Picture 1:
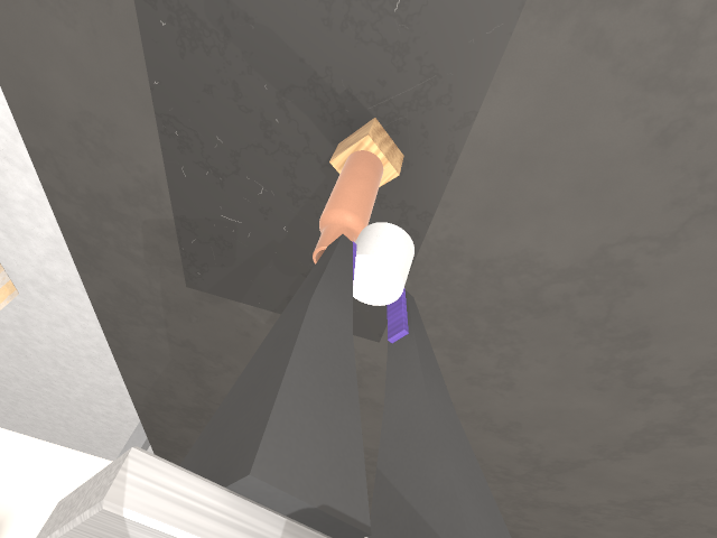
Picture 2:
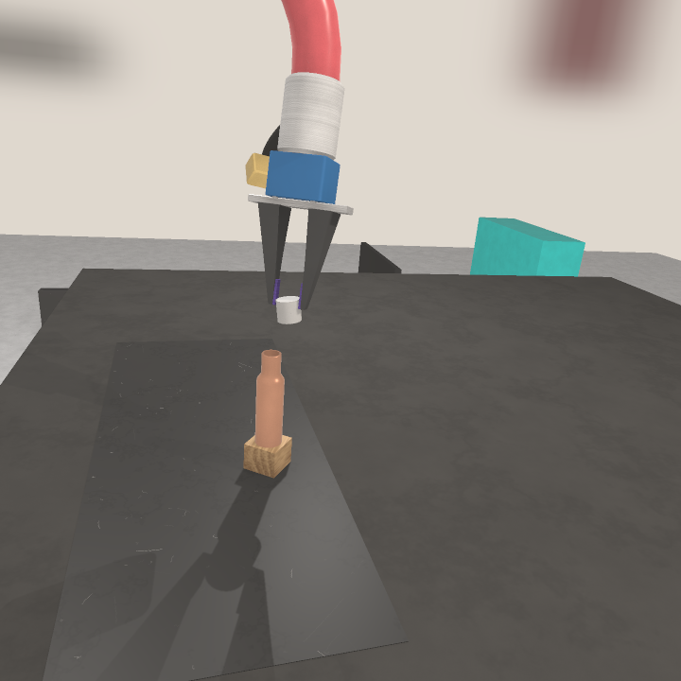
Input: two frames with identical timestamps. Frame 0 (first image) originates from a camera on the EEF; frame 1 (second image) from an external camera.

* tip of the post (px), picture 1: [329, 260]
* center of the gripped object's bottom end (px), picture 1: [385, 247]
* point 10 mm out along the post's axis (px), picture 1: [324, 276]
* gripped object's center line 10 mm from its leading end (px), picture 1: [378, 263]
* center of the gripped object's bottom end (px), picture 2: [289, 320]
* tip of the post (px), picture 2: [271, 353]
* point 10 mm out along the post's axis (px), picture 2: [272, 342]
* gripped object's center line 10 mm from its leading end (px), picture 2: [288, 309]
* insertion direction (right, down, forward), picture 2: [-0.07, 0.93, 0.35]
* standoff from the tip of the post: 17.3 mm
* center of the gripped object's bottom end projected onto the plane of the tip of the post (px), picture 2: [288, 338]
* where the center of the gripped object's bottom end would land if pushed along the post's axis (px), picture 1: [391, 219]
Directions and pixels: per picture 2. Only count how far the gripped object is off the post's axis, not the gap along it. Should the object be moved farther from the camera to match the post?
No
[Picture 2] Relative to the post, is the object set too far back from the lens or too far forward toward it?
Too far back from the lens, 35.4 mm.
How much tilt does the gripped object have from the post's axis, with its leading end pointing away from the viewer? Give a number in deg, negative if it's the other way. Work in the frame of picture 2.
-3
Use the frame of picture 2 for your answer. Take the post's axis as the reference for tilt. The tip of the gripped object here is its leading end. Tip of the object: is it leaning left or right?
Right.
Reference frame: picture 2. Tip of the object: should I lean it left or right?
Left.
